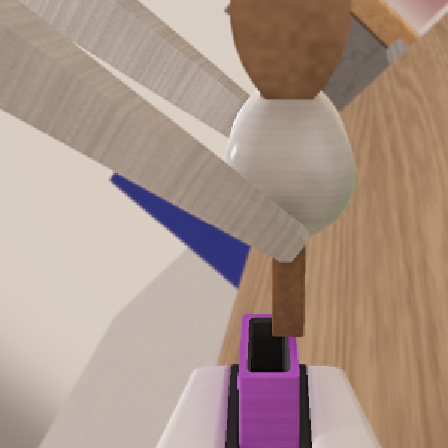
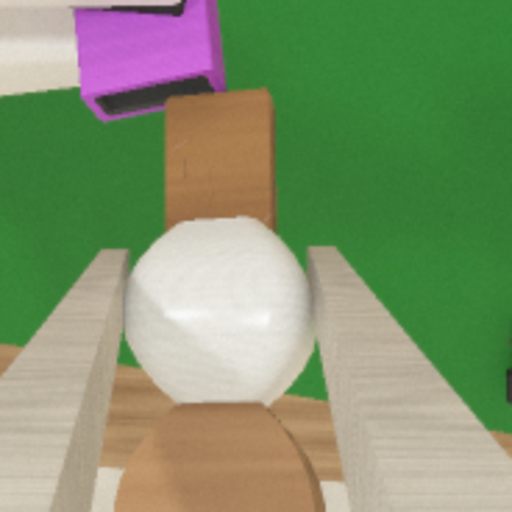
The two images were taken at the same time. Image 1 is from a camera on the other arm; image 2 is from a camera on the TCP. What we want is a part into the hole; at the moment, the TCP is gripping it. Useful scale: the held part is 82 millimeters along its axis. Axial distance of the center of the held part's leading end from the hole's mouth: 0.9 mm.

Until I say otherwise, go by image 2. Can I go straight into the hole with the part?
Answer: No. Tilt the part's tail end 5 degrees right, pivoting on its tip. Move the part 1.02 cm left and 0.22 cm toward the camera. Then slide it straight in.
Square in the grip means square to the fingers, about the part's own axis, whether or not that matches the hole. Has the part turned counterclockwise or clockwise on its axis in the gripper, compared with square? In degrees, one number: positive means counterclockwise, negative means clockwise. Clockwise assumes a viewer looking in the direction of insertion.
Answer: 10
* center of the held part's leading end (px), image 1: [287, 312]
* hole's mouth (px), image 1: [268, 342]
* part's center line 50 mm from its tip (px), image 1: [289, 85]
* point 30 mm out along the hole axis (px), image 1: [268, 198]
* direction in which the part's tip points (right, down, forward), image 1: [0.00, 0.96, 0.27]
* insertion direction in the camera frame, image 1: [0.00, 0.98, 0.18]
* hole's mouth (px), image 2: [155, 96]
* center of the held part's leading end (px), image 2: [220, 100]
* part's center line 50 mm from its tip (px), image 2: [223, 412]
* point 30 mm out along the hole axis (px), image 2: [173, 279]
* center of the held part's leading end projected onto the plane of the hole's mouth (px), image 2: [219, 94]
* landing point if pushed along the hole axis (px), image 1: [287, 316]
